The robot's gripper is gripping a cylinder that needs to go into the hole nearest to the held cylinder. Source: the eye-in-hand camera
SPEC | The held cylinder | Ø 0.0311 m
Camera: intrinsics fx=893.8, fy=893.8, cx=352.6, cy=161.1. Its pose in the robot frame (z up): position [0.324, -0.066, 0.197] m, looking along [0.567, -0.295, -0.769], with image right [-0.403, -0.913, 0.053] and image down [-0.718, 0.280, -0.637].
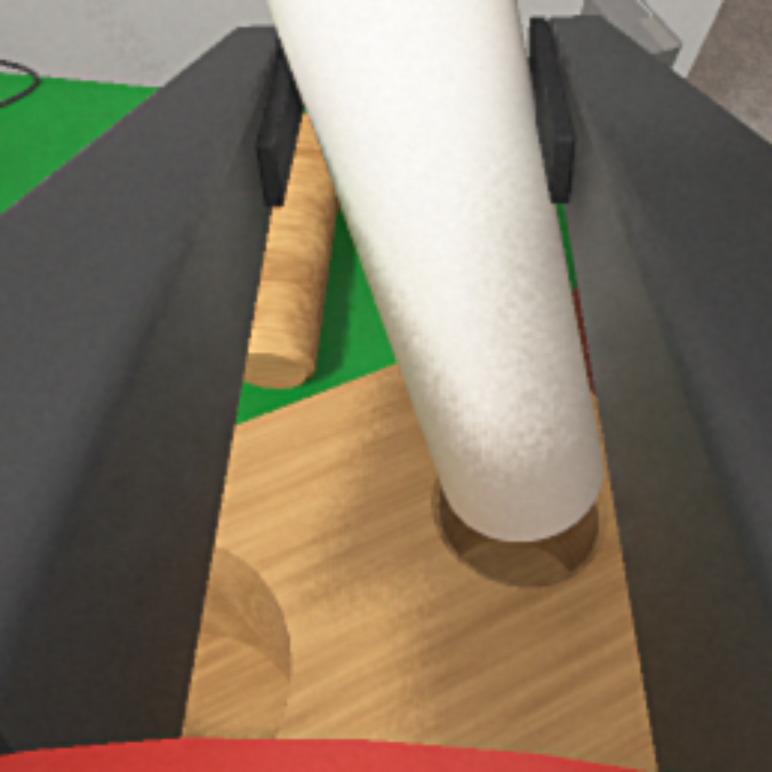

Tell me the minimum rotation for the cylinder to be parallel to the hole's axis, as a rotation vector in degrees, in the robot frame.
[10, -4, -3]
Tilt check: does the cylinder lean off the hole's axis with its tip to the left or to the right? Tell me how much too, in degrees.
right, 11 deg
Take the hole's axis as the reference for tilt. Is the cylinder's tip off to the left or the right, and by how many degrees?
The right, 11°
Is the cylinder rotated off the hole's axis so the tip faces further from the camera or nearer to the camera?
further
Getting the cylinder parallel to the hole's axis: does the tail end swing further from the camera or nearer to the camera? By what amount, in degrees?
further, 3 deg
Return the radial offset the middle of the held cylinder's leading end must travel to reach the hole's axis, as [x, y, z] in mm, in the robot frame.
[0.0, 0.0, 0.0]
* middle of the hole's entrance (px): (518, 504)
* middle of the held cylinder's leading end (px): (520, 466)
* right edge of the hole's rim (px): (599, 515)
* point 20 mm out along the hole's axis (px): (522, 440)
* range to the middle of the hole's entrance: 19.5 cm
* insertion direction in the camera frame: [0.07, 0.82, 0.57]
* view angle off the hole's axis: 35 deg
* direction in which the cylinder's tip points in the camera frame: [0.27, 0.79, 0.55]
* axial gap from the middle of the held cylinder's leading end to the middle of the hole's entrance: 12.2 mm
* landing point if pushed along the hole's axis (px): (518, 504)
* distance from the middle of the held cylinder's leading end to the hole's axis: 0.0 mm
